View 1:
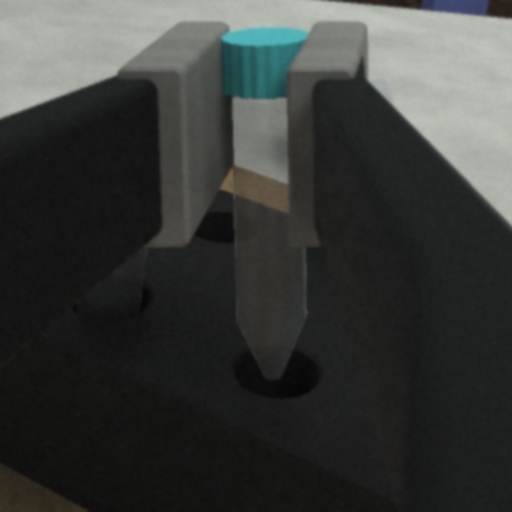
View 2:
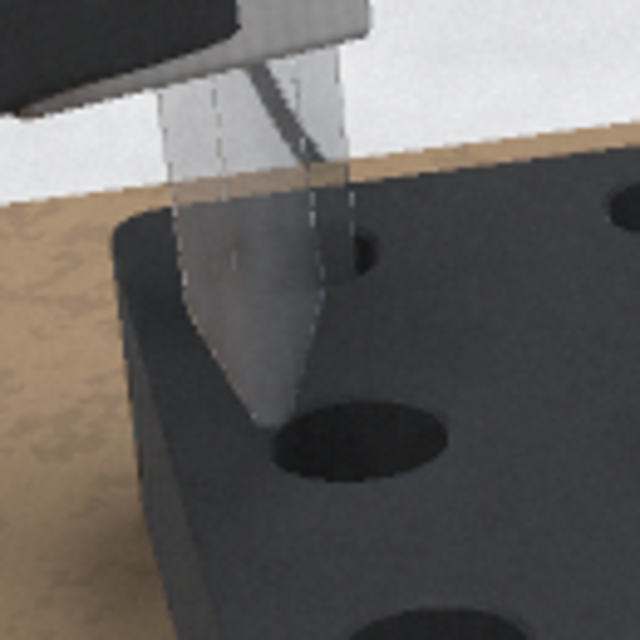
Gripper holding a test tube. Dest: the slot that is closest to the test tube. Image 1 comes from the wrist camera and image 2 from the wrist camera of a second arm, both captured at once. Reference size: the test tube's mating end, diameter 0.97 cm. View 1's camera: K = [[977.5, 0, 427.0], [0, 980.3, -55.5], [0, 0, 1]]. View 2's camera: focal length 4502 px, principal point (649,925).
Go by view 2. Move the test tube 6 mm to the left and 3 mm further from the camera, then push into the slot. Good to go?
No. That move goes the wrong way. Swing the test tube's upper end 9.8° nearer to the camera, pivoting on its leading end. Shift the test tube 6 mm to the right and 3 mm further from the camera. Then slide it straight in.
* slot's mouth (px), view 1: (277,368)
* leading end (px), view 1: (273,375)
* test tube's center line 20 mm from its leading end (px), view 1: (270,239)
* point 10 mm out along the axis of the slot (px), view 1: (286,307)
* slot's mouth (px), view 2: (358,436)
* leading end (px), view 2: (272,420)
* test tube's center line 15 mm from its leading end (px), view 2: (243,214)
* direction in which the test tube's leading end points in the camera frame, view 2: [0.10, 0.91, 0.41]
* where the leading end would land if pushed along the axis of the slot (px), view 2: (276,465)
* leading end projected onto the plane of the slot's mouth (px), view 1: (269,397)
